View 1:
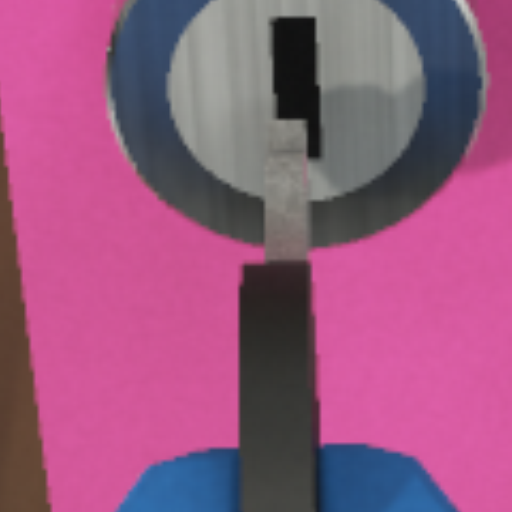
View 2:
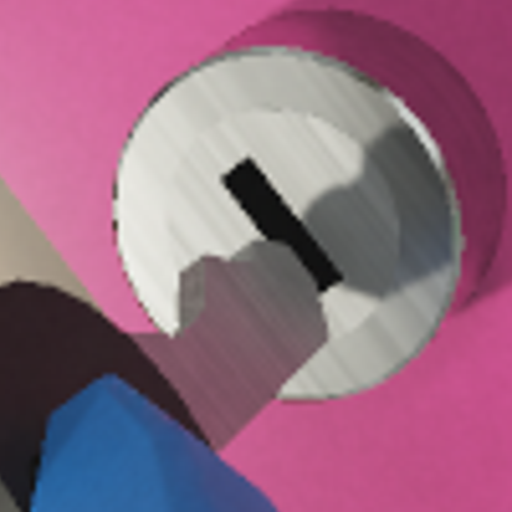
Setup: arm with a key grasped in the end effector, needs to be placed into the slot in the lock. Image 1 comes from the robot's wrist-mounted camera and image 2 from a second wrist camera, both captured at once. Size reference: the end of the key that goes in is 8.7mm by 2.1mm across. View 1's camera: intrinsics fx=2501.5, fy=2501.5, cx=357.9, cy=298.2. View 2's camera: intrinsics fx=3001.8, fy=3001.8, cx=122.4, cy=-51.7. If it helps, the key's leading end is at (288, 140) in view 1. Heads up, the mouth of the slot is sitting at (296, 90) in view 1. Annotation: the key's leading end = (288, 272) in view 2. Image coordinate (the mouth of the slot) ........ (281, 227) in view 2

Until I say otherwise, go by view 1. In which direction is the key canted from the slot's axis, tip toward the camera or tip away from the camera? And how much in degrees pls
0°
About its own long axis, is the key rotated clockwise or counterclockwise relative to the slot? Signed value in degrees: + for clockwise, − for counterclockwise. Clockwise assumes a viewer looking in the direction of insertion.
0
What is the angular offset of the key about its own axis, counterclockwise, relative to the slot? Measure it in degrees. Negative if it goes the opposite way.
0
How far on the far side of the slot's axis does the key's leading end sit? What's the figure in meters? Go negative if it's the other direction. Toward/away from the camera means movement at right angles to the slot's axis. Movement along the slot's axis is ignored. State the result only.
0.0023
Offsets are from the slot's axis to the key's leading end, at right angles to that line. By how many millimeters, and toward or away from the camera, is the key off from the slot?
2.3 mm away from the camera.
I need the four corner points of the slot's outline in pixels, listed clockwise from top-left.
(269, 17), (315, 16), (322, 159), (278, 161)
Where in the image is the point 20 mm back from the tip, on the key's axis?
(286, 326)
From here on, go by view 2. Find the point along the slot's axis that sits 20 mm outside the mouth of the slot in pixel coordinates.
(164, 331)
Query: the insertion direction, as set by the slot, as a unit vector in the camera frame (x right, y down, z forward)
[0.36, -0.19, 0.91]
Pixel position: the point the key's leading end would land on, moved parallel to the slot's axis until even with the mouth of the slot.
(297, 263)
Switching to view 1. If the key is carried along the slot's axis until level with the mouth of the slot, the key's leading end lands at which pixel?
(288, 125)
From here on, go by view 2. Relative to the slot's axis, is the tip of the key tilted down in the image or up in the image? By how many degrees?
0°
